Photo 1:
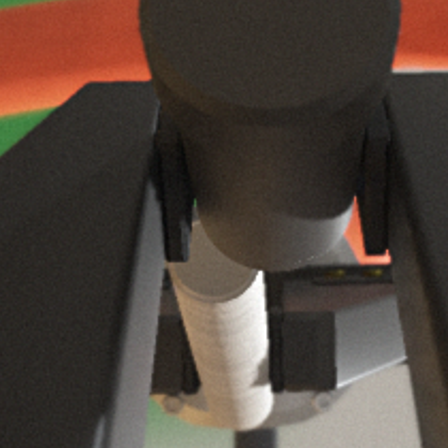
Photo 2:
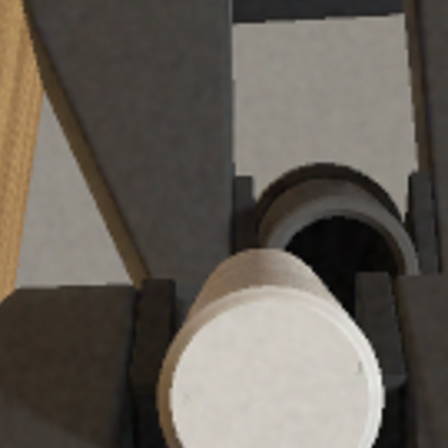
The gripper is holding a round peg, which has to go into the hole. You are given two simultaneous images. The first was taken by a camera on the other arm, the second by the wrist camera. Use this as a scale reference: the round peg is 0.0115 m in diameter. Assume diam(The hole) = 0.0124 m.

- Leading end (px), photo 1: [214, 257]
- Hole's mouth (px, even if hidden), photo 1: [274, 197]
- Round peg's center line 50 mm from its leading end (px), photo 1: [234, 369]
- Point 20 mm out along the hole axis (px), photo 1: [276, 255]
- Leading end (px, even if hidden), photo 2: [262, 312]
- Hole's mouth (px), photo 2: [338, 277]
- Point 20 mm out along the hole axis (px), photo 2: [347, 301]
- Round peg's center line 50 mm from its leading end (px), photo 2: [267, 363]
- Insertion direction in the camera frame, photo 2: [-0.02, -0.17, 0.99]
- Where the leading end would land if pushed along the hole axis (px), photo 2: [262, 284]
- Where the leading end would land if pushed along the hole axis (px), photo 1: [201, 195]

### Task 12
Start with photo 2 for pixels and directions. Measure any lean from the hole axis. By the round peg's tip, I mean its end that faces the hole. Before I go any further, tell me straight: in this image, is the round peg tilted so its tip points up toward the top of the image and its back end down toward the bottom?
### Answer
No

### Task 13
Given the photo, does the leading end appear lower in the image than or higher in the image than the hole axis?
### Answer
Lower

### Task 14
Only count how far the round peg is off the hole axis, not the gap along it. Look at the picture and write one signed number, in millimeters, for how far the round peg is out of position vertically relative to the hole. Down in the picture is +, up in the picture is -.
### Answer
+1 mm

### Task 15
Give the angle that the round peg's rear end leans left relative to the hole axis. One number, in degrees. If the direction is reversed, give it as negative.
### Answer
0
